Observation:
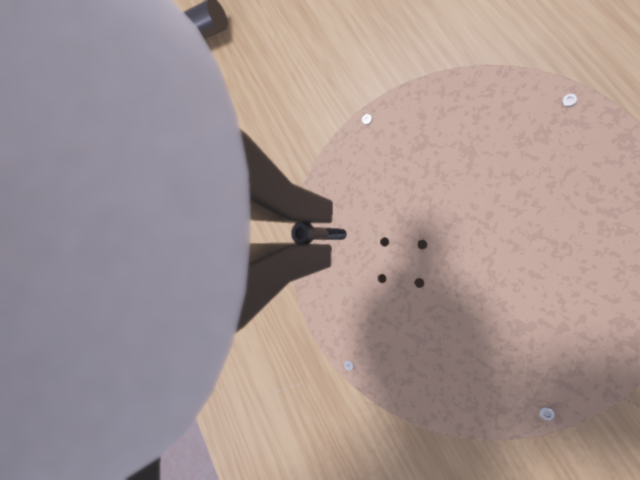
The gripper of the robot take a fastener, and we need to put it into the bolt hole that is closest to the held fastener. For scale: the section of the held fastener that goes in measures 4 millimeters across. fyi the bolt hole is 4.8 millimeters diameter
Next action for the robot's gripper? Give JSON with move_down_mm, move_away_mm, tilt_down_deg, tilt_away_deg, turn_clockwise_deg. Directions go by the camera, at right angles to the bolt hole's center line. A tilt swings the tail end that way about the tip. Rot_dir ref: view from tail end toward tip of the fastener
{"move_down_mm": 1.0, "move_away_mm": 2.4, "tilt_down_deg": -2, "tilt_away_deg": -1, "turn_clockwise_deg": 0}
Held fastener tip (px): [341, 234]
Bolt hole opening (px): [384, 241]
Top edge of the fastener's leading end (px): [342, 228]
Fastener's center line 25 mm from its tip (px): [305, 233]
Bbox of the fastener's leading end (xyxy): [336, 228, 347, 240]
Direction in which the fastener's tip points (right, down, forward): [0.46, 0.00, 0.89]
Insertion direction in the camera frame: [0.45, 0.04, 0.89]
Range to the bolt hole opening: 17.6 cm
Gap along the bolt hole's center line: 60 mm
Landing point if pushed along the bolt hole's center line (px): [389, 240]
